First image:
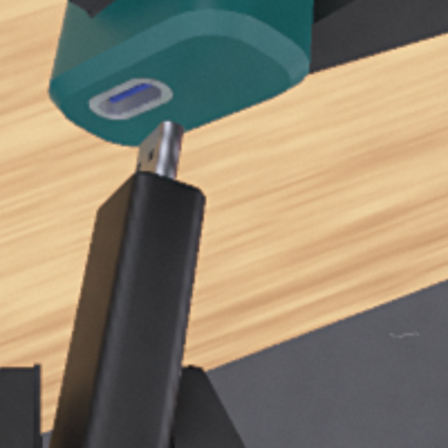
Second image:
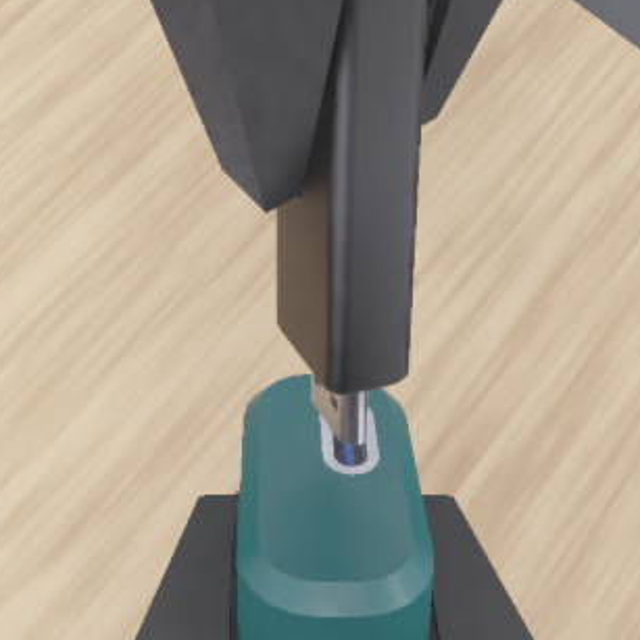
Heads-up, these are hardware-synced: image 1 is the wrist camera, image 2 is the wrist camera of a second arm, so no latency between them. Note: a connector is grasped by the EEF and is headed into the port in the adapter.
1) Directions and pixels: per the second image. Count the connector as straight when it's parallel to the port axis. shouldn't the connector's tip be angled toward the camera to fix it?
no
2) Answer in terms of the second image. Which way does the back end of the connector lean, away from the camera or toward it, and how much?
Away from the camera, 2.6 degrees.
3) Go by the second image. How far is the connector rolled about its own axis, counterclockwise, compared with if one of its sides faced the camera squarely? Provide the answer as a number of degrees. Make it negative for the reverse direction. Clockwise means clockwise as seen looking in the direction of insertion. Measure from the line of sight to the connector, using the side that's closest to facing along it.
+25.1
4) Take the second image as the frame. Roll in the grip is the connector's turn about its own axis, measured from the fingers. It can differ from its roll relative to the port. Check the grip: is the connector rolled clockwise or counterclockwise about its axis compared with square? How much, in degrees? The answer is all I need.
clockwise, 16.0°
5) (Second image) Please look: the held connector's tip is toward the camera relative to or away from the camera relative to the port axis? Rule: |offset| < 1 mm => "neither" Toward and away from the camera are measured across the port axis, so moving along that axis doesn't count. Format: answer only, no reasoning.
toward
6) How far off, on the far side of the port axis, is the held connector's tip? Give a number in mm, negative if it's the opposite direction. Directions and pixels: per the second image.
-5
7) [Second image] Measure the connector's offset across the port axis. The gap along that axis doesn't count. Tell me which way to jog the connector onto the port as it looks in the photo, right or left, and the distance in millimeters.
Right, 1 millimeter
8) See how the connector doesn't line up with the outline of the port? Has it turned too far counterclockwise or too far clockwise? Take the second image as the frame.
counterclockwise
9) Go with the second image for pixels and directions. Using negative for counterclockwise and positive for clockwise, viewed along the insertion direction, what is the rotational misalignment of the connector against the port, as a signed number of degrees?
-20.8°
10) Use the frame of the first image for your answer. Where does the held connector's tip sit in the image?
(161,136)
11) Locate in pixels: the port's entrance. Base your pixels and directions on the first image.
(129,99)
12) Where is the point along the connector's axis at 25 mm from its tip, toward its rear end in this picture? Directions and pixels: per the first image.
(117,386)
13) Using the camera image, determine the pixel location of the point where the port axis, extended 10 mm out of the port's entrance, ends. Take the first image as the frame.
(115,184)
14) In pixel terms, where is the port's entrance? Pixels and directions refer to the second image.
(348,435)
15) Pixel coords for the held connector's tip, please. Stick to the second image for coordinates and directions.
(337,420)
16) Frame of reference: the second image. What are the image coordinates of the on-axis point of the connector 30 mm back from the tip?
(345,95)
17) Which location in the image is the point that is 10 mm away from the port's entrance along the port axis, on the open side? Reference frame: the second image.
(351,345)
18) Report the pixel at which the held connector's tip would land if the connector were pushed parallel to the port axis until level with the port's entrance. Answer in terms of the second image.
(336,467)
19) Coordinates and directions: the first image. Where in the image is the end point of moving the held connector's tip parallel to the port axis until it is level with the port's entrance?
(167,92)
